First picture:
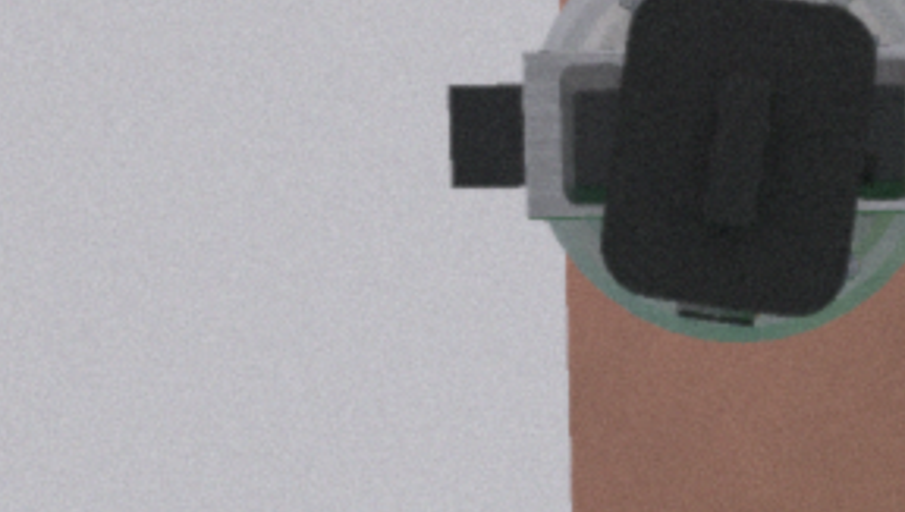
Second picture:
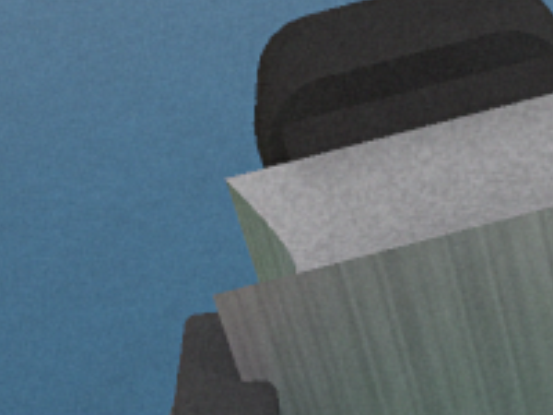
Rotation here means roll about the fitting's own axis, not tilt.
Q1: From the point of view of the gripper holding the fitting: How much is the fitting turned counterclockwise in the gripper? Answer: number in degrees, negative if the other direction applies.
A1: +9
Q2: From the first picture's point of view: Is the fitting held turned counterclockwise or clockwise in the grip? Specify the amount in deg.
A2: 9 degrees clockwise
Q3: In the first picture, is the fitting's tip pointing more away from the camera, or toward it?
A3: toward
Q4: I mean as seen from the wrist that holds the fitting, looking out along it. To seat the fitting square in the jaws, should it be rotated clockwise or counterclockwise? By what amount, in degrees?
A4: 9 degrees clockwise
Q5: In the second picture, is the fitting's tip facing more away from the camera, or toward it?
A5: away
